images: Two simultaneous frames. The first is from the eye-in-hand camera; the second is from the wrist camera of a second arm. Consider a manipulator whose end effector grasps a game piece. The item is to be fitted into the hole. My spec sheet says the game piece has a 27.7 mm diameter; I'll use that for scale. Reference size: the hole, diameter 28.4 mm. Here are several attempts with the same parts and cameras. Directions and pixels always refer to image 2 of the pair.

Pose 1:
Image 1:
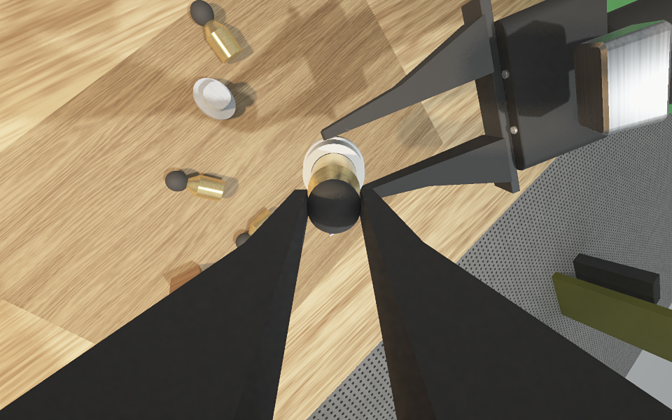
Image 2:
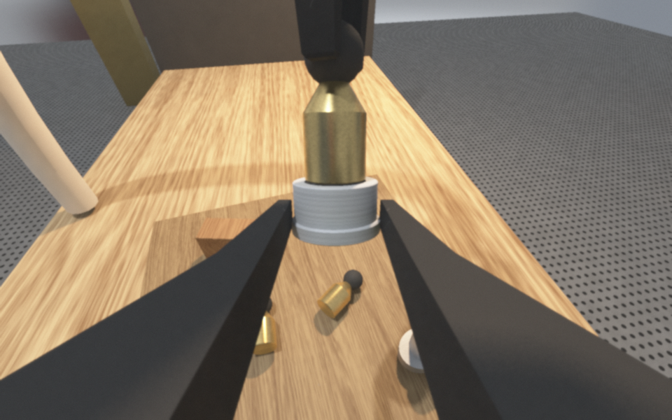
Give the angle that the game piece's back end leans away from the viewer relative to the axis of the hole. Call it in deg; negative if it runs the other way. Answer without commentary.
0
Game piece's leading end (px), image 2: (335, 179)
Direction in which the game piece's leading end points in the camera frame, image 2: [0.01, 0.96, 0.26]

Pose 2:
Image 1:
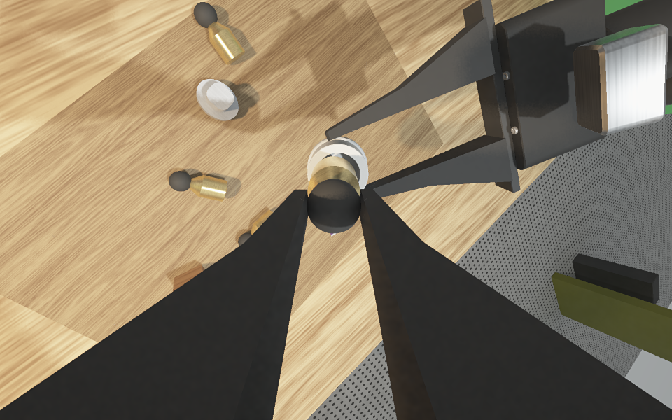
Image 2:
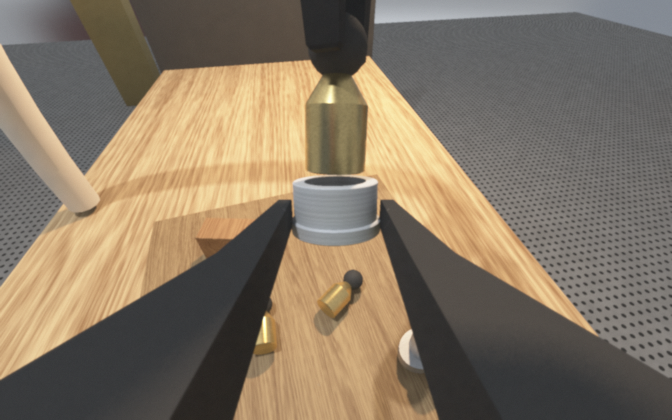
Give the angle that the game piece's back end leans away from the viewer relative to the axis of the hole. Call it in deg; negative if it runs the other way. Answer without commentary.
-1
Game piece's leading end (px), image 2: (335, 170)
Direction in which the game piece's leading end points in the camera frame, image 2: [-0.02, 0.96, 0.27]

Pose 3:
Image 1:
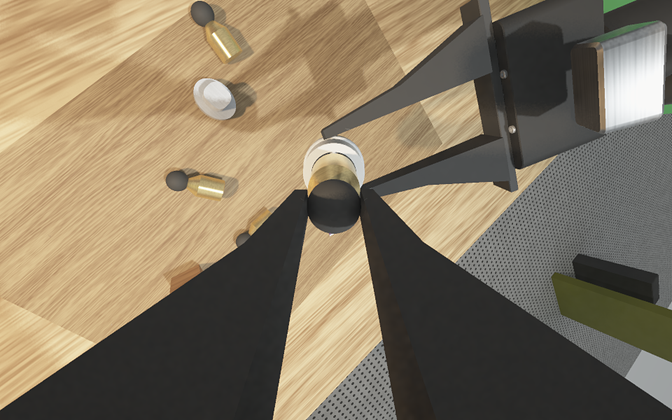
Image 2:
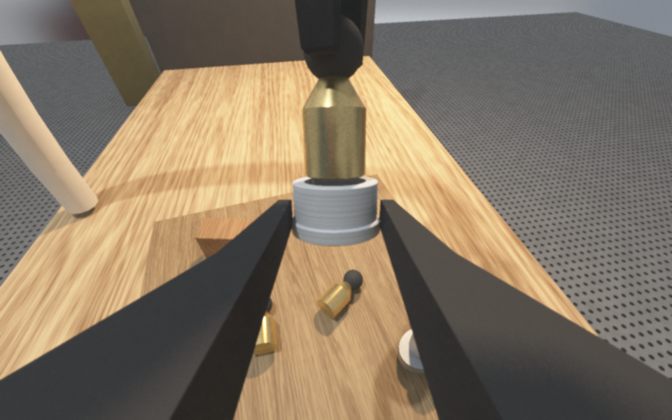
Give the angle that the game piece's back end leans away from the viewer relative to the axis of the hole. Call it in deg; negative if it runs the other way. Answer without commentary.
0
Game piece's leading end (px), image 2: (335, 174)
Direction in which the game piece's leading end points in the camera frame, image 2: [0.01, 0.97, 0.26]

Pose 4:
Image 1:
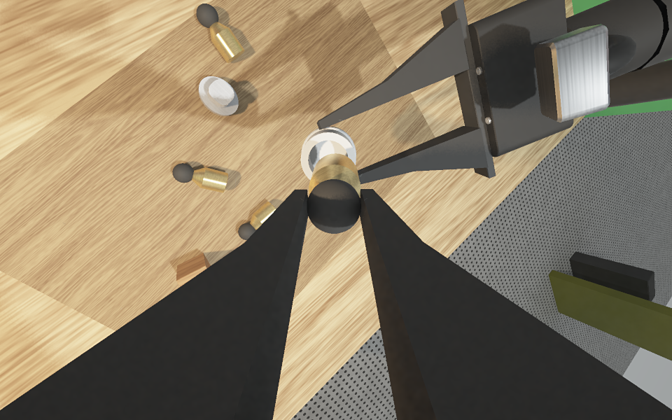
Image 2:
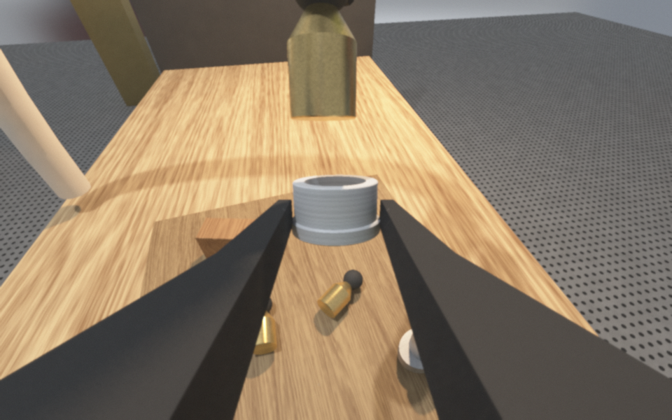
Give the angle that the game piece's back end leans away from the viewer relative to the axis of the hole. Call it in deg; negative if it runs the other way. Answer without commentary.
+1
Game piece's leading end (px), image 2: (323, 119)
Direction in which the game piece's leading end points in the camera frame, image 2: [0.01, 0.97, 0.24]

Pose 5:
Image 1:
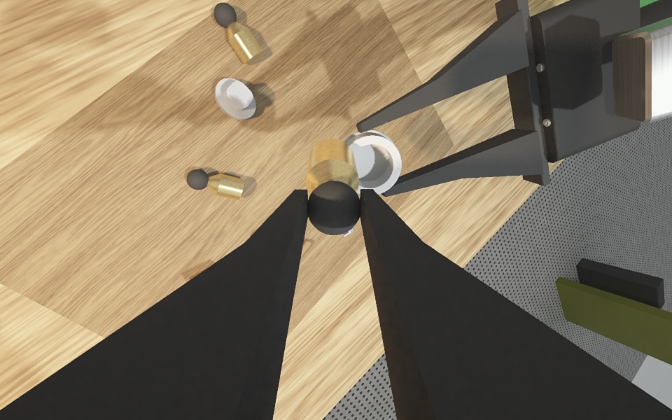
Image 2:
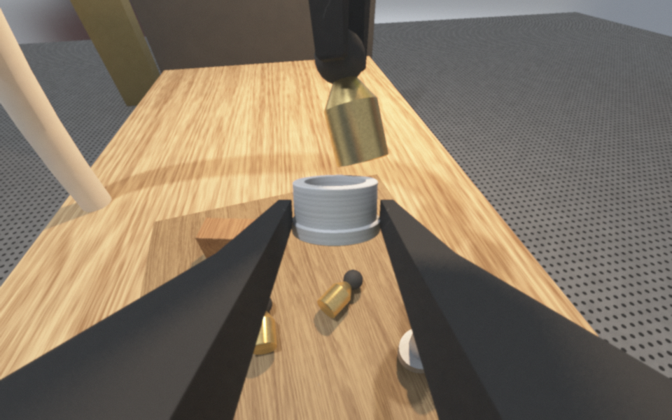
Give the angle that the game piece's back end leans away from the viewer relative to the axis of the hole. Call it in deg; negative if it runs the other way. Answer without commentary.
+3
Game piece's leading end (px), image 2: (362, 160)
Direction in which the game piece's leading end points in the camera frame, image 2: [0.24, 0.95, 0.20]

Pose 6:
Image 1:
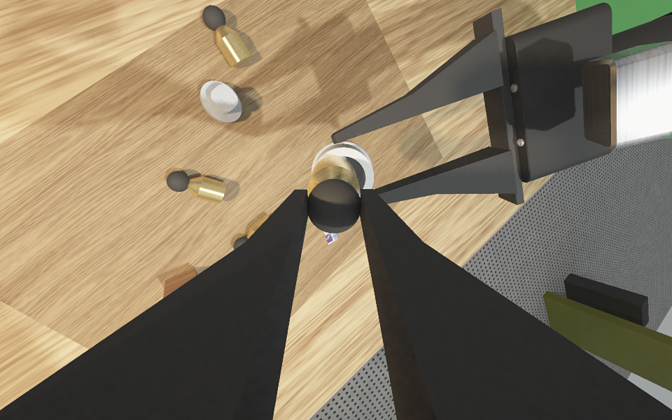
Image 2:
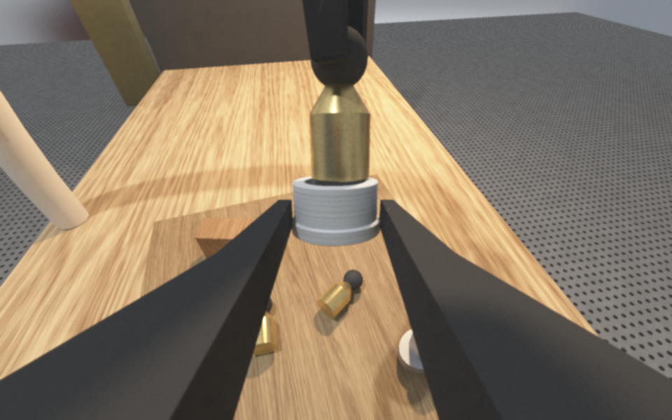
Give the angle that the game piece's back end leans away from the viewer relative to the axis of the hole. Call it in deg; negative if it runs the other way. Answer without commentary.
0
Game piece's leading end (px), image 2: (340, 177)
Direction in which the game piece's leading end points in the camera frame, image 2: [0.01, 0.97, 0.26]
